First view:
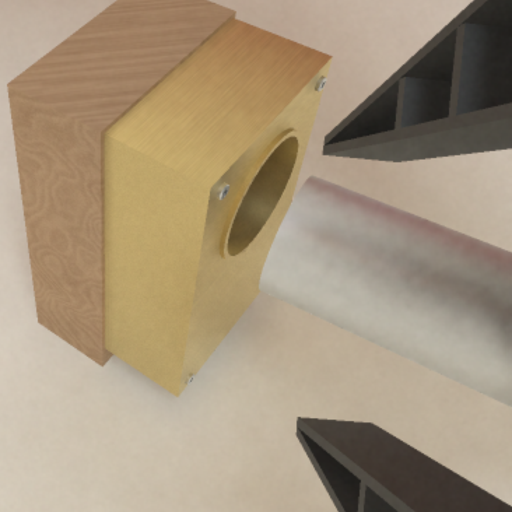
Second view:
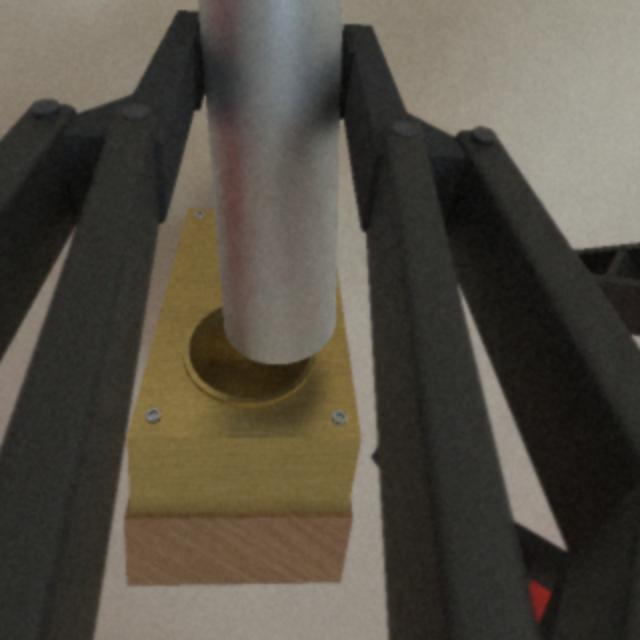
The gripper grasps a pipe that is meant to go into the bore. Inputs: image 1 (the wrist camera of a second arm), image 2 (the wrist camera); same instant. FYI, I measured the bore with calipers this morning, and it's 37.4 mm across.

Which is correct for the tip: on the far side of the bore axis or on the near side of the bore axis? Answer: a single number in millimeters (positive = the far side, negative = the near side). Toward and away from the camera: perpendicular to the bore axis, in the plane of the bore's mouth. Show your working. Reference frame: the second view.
The second view: tip at (280, 317), bore at (250, 344)
The first view: tip at (286, 233), bore at (263, 197)
Let g be the gap along the axis, d the offset away from the second view's camera, and s the offset to the right in the second view
s ≈ 8.3 mm
In the second view it looks 7.5 mm out along the axis: 0.69 g + 0.73 d - 0.02 s = 7.5
In the first view it looks 9.8 mm out along the axis: 0.97 g + 0.17 d - 0.17 s = 9.8
Solving: g = 11.6 mm, d = -0.5 mm
Final answer: -0.5
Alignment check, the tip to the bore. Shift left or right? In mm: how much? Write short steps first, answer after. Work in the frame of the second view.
Tip at (280, 317), bore at (250, 344)
Gap along the axis ≈ 11.6 mm
Pushed straight in, it lands at (277, 346)
Its miss has a component of 27.0 px right
Scale that way ≈ 3.24 px/mm
Offset = 27.0 / 3.24 = 8.3 mm
Final answer: 8.3 mm left
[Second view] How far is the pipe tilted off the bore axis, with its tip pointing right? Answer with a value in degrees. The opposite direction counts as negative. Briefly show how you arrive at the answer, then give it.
Tip at (280, 317)
50 mm back along its center line: (276, 174)
If it were straight, that would be at (294, 174)
The difference has a component of 17.9 px left
At about 3.74 px/mm, that's 17.9 / 3.74 = 4.8 mm
Its rear end leans asin(4.8 / 50) = 6° that way, so its tip points right
Final answer: 6
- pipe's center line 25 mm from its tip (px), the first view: (380, 273)
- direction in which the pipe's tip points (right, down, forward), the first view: [-0.83, -0.40, 0.40]
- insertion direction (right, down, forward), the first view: [-0.77, -0.46, 0.44]
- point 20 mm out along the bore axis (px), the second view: (254, 293)
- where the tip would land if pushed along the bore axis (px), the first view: (248, 213)
